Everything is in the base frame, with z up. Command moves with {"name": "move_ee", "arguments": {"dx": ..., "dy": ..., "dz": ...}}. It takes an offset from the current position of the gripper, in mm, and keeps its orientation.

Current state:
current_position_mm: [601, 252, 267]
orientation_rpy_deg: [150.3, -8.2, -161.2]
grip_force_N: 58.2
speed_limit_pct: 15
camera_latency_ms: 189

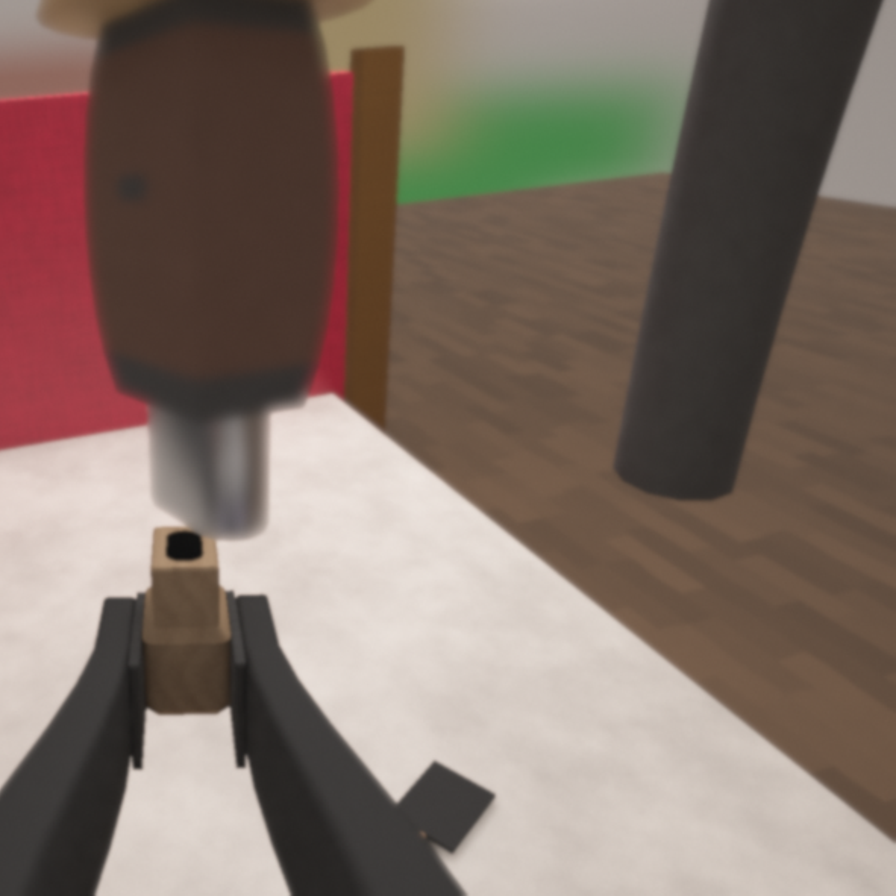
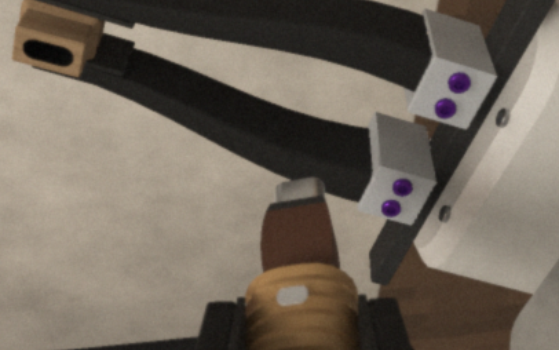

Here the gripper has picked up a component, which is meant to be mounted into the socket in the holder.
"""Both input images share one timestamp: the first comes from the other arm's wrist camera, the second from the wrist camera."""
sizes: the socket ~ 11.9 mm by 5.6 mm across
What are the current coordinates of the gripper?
[601, 252, 267]
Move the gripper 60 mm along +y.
{"name": "move_ee", "arguments": {"dx": 0, "dy": 60, "dz": 0}}
